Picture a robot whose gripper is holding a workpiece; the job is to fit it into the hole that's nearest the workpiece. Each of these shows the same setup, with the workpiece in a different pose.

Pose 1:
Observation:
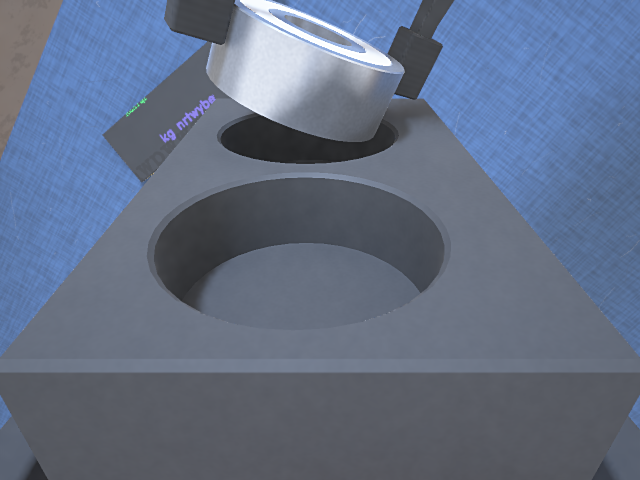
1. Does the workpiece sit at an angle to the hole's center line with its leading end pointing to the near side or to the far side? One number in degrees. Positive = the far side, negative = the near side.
3.0

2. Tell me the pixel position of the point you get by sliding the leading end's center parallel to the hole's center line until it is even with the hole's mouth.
(295, 130)

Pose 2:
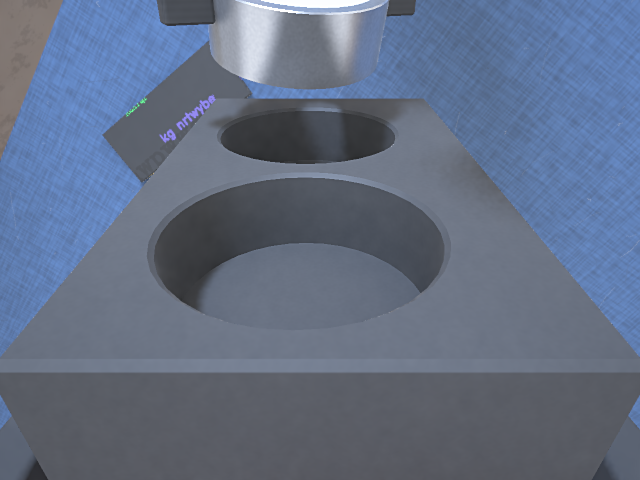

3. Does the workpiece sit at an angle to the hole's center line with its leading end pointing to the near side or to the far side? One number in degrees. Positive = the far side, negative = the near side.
13.4

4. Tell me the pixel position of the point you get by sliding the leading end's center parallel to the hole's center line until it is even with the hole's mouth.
(297, 115)
